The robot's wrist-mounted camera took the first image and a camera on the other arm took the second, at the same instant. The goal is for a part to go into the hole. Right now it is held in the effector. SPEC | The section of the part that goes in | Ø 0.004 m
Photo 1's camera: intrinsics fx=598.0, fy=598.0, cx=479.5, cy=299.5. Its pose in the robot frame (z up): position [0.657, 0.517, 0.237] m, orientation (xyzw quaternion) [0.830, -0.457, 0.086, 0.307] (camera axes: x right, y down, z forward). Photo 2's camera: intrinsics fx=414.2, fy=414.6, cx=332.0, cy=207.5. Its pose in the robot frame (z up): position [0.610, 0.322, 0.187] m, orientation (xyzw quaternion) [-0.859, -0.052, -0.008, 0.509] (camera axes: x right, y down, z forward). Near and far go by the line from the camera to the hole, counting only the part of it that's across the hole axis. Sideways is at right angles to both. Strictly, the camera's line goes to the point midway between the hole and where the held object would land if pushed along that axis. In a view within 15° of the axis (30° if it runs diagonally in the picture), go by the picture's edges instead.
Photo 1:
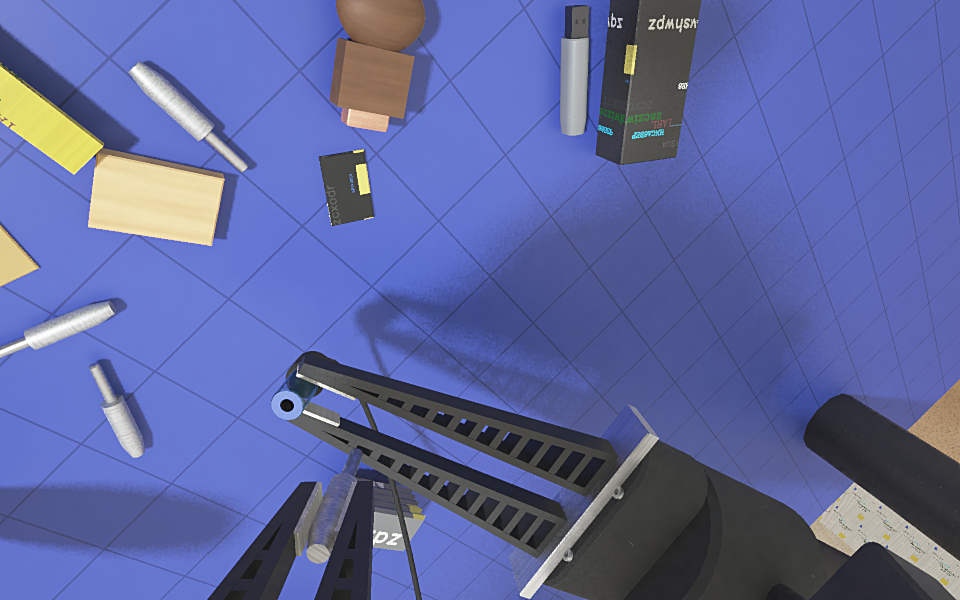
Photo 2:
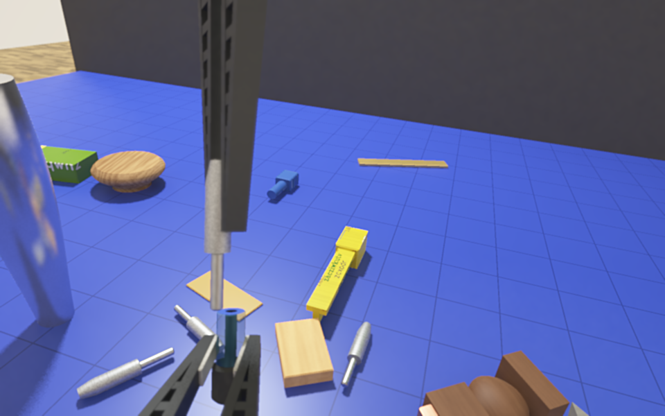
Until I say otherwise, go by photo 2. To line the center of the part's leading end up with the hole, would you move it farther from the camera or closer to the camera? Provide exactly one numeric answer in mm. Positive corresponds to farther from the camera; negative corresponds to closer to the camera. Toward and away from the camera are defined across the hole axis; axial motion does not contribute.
+25

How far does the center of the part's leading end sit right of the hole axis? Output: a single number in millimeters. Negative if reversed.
-5

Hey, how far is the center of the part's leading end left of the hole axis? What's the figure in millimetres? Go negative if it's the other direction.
+5

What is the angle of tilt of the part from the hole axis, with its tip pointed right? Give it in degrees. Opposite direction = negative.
0

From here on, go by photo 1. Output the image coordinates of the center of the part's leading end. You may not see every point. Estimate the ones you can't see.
(356,453)

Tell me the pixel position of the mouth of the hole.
(287,405)

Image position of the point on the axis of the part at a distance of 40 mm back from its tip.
(324,536)

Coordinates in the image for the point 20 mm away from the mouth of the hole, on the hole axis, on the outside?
(265,436)

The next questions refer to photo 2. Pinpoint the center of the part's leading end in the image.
(216,309)

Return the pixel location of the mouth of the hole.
(231,311)

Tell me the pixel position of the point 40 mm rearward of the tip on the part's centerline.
(219,181)

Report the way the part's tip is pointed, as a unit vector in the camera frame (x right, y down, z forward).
[-0.02, 1.00, 0.02]

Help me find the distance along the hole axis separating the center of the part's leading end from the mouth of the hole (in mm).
7 mm

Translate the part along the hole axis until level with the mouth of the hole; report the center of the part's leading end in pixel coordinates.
(216,333)

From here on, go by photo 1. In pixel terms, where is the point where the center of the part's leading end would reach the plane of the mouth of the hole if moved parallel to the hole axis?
(361,441)

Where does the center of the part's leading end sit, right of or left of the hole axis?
Right

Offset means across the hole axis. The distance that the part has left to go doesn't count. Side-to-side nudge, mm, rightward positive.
-26 mm
